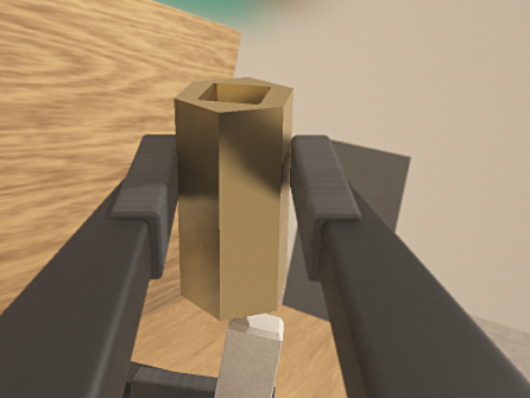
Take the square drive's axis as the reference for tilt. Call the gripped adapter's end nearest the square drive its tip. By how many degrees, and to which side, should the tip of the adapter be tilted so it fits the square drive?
8° to the left
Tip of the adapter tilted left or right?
Right
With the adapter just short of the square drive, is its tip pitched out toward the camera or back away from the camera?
Back away from the camera
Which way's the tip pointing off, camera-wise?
Away from the camera.
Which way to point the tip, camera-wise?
Toward the camera.
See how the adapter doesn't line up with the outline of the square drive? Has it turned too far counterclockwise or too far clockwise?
clockwise
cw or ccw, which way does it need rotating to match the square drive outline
ccw
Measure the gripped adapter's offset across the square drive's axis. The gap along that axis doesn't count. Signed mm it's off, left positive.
6.7 mm
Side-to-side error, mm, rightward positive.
-6.7 mm
